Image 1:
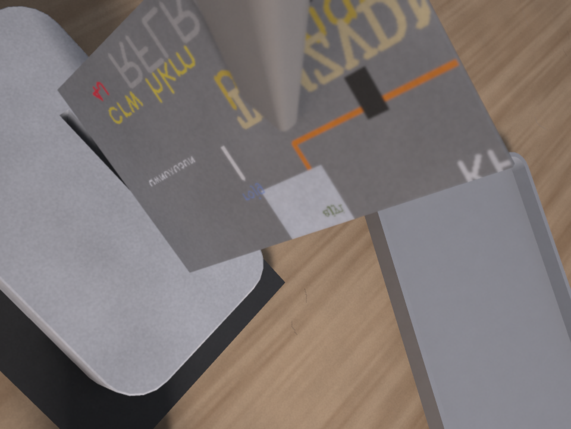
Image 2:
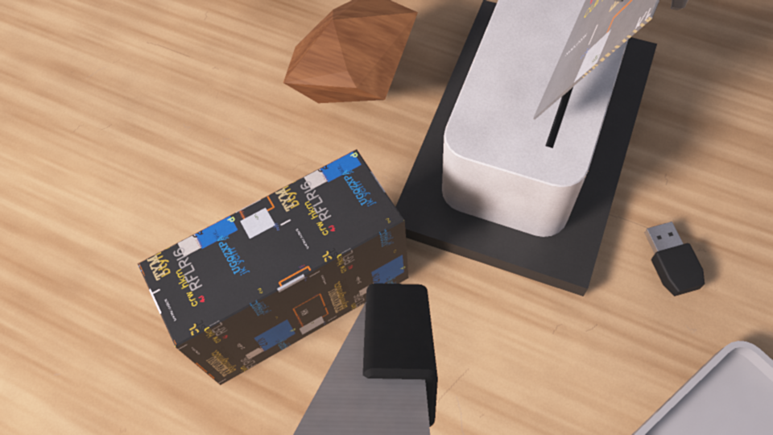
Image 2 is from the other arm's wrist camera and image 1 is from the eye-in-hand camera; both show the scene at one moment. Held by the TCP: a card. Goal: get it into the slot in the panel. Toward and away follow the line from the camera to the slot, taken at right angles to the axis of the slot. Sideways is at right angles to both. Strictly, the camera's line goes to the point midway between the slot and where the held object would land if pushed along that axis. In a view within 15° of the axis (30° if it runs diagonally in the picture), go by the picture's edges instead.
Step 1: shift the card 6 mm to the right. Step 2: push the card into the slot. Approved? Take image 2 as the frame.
No. Tilt the card's rear end 16 degrees to the left and 12 degrees away from the viewer, pivoting on its lower end. Roll it 3 degrees anticlockwise, as seen from its rear end. Then make that move, and push it straight in.
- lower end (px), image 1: [127, 184]
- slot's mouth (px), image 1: [136, 189]
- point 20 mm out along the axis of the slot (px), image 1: [149, 167]
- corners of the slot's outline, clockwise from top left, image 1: [59, 115], [68, 108], [208, 258], [201, 266]
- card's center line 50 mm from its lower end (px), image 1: [259, 104]
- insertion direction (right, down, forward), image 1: [-0.41, 0.23, 0.88]
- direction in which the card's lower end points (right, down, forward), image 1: [-0.68, 0.26, 0.68]
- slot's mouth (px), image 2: [568, 90]
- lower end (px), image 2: [560, 59]
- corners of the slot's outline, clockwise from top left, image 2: [581, 37], [589, 39], [552, 148], [545, 146]
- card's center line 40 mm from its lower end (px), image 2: [607, 12]
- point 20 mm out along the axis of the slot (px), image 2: [577, 59]
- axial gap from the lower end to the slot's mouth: 17 mm
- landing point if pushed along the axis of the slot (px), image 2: [553, 85]
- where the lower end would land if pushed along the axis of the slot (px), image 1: [117, 201]
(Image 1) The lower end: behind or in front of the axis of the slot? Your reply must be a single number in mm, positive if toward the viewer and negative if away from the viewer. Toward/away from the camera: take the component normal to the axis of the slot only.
6
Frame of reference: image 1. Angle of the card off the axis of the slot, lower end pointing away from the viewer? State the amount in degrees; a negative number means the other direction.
-12
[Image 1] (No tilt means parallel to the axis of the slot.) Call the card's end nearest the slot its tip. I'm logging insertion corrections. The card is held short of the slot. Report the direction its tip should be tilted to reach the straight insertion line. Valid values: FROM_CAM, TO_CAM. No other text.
FROM_CAM
